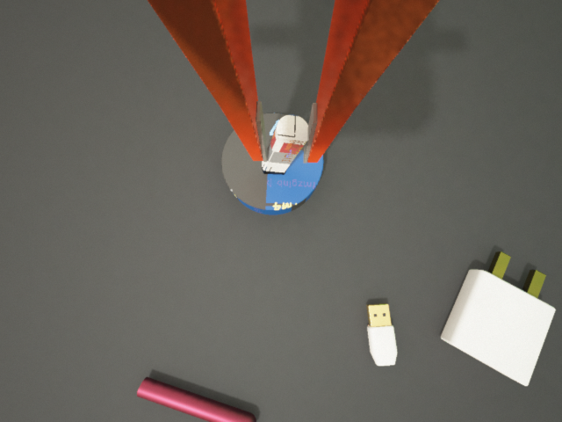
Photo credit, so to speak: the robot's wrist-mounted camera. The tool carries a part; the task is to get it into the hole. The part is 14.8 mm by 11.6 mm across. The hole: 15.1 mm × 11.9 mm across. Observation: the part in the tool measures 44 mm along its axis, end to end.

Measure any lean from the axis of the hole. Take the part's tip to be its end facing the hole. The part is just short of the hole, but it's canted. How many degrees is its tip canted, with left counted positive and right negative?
+12°
